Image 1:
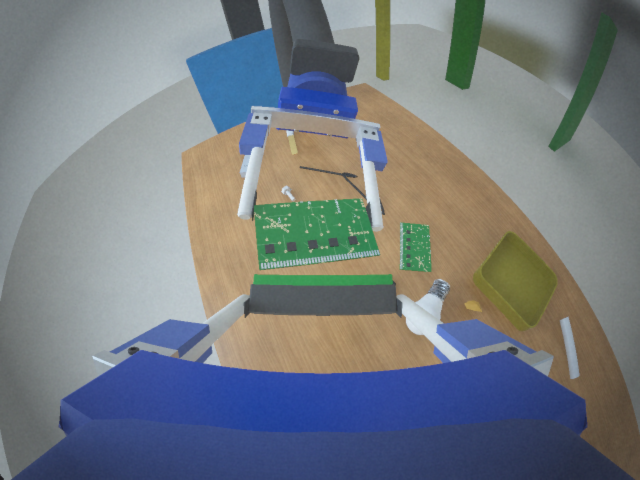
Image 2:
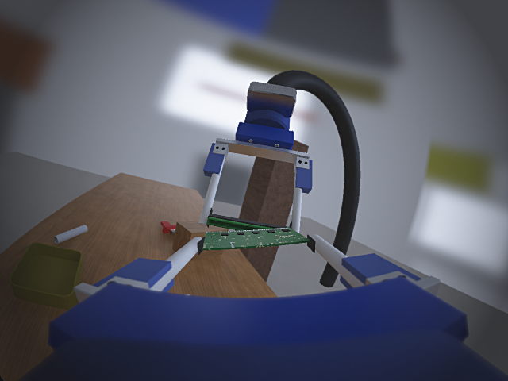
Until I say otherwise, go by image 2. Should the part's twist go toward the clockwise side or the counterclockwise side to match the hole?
clockwise
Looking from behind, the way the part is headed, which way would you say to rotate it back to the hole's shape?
Clockwise.
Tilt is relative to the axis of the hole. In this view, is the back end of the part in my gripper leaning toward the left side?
No
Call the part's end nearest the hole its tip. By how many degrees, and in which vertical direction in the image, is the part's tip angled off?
3.2° up
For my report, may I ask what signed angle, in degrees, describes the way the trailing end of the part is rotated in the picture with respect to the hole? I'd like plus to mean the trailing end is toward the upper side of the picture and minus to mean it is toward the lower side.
-3.2°
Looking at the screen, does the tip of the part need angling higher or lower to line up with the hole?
Lower
